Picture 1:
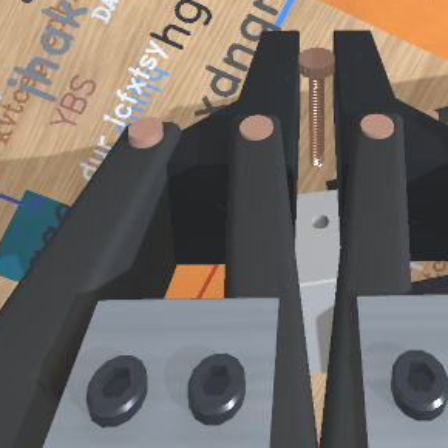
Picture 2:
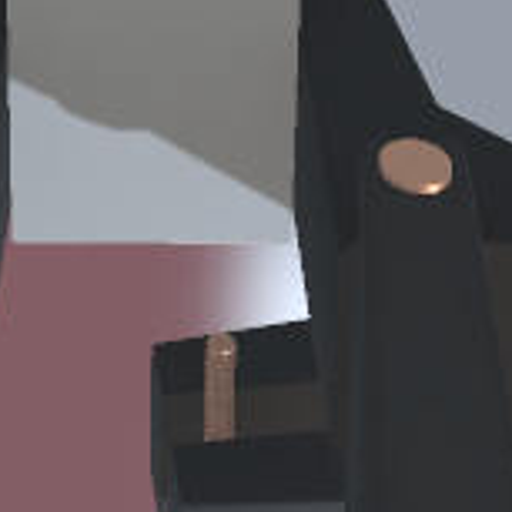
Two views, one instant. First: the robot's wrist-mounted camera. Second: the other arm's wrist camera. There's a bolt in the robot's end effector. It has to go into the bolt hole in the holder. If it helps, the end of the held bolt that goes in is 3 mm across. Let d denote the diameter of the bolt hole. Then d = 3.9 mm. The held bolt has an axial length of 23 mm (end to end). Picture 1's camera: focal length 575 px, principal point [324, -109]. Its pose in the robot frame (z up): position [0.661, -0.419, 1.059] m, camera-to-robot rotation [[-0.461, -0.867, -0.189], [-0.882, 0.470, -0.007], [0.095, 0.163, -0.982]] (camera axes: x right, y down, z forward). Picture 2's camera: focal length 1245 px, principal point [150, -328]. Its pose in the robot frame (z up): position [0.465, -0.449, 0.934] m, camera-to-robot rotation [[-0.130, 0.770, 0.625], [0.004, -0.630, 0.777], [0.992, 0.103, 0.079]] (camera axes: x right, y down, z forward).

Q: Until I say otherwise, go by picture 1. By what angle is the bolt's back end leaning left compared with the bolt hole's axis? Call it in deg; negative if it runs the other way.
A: 0
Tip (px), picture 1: [317, 161]
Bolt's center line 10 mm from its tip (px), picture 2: [219, 425]
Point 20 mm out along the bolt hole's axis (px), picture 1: [319, 145]
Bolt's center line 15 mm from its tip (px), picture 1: [316, 94]

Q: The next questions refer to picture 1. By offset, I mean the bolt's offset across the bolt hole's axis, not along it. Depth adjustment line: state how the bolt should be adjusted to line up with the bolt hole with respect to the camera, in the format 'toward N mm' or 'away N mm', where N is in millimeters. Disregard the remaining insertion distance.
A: away 10.1 mm

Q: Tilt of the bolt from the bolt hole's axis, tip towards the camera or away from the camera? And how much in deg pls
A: 0°
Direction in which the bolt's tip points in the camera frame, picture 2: [0.01, -0.98, -0.21]
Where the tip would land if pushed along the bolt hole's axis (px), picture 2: [225, 123]
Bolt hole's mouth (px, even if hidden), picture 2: [123, 133]
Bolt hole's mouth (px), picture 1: [319, 221]
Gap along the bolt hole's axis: 24.7 mm
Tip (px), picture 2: [221, 342]
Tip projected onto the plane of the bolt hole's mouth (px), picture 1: [317, 262]
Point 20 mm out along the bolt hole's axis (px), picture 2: [123, 314]
